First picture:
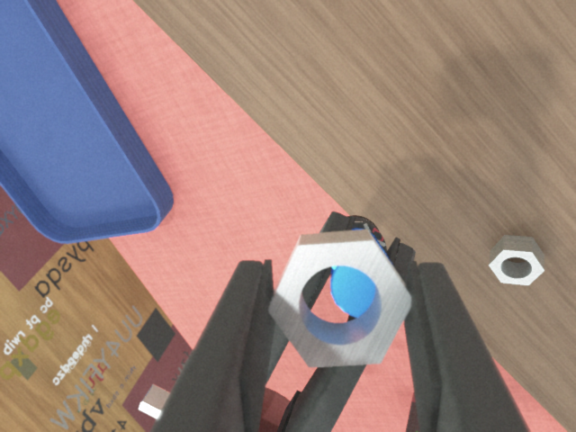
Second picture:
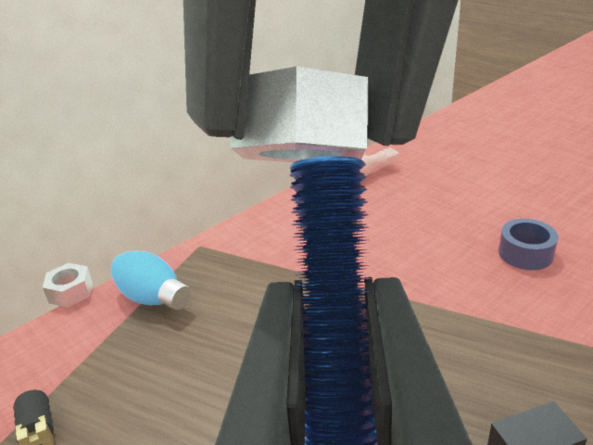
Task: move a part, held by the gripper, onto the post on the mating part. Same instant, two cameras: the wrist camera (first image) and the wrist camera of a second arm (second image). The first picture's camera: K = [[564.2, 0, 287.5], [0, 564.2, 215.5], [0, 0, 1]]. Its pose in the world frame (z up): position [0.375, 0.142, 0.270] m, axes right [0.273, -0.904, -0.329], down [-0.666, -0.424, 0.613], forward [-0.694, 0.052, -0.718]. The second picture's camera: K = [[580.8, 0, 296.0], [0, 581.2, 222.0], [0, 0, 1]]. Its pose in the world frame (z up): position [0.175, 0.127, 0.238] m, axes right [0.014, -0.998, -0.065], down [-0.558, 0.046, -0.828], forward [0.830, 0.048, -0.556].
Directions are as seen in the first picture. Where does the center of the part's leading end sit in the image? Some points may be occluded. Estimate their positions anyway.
[338, 287]
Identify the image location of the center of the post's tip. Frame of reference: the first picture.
[364, 285]
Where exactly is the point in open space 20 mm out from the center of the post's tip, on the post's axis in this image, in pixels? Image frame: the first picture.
[369, 305]
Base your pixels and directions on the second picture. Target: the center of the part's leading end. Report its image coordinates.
[300, 154]
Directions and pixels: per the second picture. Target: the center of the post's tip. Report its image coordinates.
[327, 163]
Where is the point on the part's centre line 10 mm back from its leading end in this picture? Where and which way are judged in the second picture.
[300, 105]
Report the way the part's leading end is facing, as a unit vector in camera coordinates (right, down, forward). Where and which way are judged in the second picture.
[-0.01, 1.00, -0.01]
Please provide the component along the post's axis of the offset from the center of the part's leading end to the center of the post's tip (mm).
1.5 mm
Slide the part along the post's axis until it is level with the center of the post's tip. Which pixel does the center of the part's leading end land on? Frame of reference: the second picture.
[300, 162]
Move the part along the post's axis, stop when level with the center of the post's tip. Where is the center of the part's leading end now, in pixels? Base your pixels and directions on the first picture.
[338, 286]
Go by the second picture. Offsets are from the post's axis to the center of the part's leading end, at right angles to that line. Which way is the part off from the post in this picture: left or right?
left
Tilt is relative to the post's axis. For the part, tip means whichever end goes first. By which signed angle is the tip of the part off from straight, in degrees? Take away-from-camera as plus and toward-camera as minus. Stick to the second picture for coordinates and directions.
+3°
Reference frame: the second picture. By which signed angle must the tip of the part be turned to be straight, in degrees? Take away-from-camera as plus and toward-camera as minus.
-3°
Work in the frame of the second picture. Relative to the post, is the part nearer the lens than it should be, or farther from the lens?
Nearer
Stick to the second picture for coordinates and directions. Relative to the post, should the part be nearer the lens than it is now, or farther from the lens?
Farther
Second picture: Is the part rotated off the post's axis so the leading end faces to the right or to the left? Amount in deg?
Left, 3 degrees
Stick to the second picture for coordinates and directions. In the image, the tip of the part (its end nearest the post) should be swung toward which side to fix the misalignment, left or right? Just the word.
right
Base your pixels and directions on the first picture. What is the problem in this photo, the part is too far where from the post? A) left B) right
A
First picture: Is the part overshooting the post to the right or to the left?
left
